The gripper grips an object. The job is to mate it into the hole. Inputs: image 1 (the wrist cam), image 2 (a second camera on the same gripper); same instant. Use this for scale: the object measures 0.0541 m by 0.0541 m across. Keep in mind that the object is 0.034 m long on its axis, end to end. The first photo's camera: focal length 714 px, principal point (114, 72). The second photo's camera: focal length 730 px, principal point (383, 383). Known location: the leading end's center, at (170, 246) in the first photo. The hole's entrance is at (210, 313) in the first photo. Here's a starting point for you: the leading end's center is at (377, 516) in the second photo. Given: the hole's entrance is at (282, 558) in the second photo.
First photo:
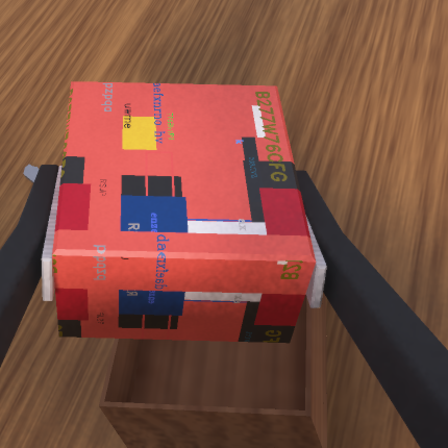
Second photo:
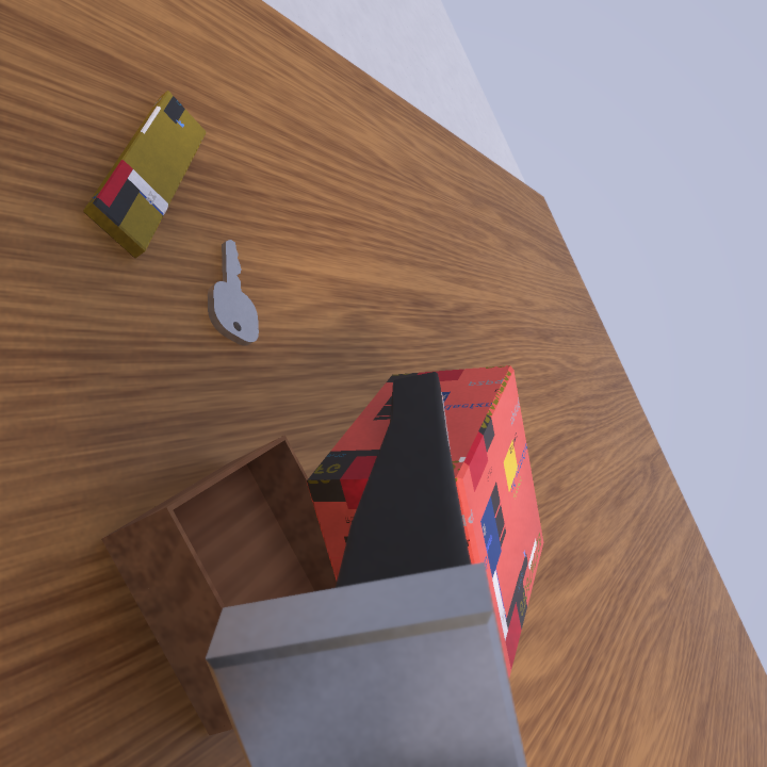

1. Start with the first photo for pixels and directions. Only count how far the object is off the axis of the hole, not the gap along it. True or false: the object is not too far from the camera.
True

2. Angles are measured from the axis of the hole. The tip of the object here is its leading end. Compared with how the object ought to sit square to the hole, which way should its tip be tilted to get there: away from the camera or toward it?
Toward it

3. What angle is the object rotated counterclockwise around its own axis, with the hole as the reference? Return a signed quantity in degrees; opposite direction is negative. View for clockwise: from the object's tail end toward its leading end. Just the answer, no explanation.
10.8

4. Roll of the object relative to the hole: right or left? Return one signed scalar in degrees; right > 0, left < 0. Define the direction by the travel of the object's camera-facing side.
10.8

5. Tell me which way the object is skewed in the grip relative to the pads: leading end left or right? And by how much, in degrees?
0.0°
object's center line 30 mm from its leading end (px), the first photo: (177, 169)
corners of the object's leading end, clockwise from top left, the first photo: (77, 169), (256, 173), (284, 341), (63, 335)
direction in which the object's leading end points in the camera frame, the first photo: [-0.01, 0.76, 0.65]
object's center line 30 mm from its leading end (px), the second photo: (493, 516)
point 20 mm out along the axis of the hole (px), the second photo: (339, 535)
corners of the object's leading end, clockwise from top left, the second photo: (388, 379), (427, 540), (364, 673), (306, 481)
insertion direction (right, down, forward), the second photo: [-0.80, 0.40, 0.44]
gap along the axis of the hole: 35 mm
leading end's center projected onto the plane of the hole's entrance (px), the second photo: (276, 556)
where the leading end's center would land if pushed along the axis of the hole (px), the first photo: (204, 320)
